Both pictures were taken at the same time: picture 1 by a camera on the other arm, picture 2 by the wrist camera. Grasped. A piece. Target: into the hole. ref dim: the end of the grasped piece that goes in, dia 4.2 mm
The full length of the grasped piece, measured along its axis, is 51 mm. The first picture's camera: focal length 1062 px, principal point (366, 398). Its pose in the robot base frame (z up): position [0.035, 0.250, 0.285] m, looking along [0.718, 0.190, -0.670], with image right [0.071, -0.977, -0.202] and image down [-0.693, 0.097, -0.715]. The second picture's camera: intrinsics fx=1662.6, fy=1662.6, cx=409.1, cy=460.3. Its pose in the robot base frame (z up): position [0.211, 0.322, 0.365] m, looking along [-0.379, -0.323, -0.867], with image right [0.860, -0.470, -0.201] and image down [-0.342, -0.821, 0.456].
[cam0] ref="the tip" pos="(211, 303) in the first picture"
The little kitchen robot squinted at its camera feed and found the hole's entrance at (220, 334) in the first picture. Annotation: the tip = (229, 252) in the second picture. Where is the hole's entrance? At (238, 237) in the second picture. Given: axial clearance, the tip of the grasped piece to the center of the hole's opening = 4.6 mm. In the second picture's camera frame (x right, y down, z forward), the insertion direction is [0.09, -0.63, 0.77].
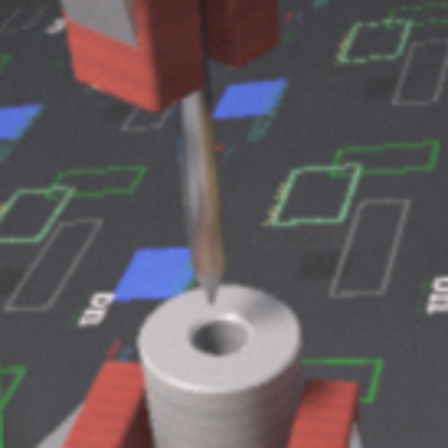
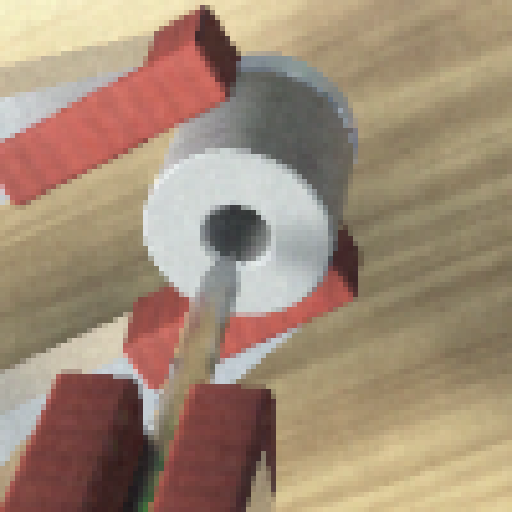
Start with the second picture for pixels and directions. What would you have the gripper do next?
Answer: It's lined up and straight, so slide it straight in.
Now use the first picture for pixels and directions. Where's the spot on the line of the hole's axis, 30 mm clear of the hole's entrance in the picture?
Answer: (200, 122)
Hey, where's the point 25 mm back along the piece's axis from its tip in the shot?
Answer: (194, 123)
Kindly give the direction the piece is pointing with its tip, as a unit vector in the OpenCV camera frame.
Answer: [-0.03, 0.72, 0.69]
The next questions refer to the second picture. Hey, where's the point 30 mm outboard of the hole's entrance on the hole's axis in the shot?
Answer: (183, 407)
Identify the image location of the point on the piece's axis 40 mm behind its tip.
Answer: (150, 501)
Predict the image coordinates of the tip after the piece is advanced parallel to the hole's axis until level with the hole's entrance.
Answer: (237, 229)
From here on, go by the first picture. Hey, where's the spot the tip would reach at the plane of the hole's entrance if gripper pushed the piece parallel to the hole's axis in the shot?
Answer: (214, 331)
